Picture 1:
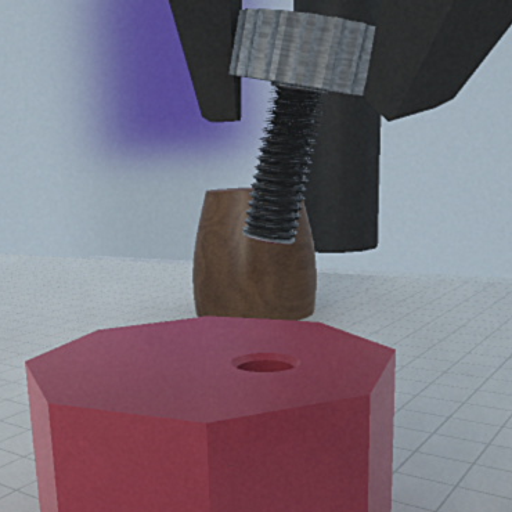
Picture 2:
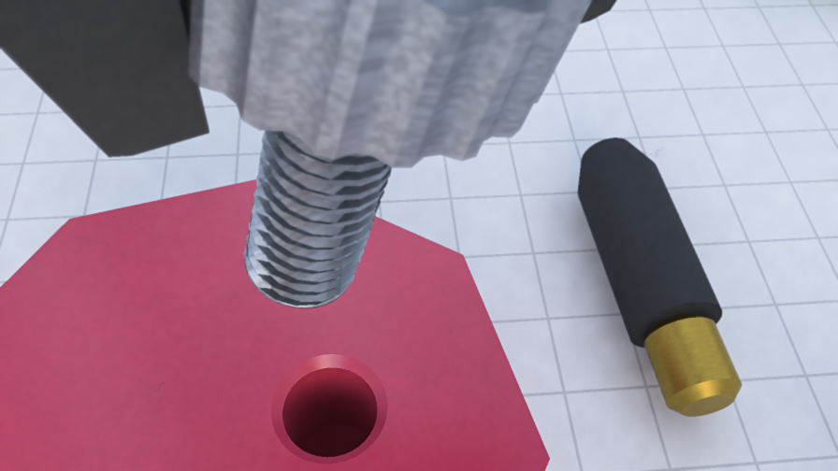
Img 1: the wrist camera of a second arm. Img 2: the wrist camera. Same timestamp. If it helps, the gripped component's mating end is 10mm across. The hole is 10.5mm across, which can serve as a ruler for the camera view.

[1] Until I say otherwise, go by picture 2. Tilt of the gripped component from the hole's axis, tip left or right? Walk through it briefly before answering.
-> Tip at (299, 264)
20 mm back along its center line: (342, 98)
If it were straight, that would be at (273, 100)
The difference has a component of 68.5 px right
At about 14.8 px/mm, that's 68.5 / 14.8 = 4.6 mm
Its tail end leans asin(4.6 / 20) = 13° that way, so its tip points left
Final answer: left
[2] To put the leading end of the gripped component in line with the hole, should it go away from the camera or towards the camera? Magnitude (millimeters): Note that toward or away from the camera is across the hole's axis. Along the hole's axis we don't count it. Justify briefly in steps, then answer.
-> Picture 2: tip at (299, 264), hole at (329, 406)
Picture 1: tip at (268, 237), hole at (264, 362)
Let g be the gap along the axis, d the offset away from picture 2's camera, and s the offset to the right in picture 2
s ≈ -0.8 mm
In picture 2 it looks 12.6 mm out along the axis: 0.39 g + 0.92 d + 0.01 s = 12.6
In picture 1 it looks 22.6 mm out along the axis: 0.96 g + 0.25 d - 0.11 s = 22.6
Solving: g = 22.3 mm, d = 4.2 mm
Final answer: 4.2 mm towards
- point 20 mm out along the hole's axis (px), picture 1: (263, 253)
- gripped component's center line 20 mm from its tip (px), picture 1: (291, 124)
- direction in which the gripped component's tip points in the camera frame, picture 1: [-0.15, 0.93, 0.35]
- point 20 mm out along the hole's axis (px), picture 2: (317, 316)
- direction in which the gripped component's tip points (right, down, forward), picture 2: [-0.26, 0.60, 0.76]
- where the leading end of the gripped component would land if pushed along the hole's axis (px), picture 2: (316, 373)
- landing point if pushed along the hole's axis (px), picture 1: (269, 355)
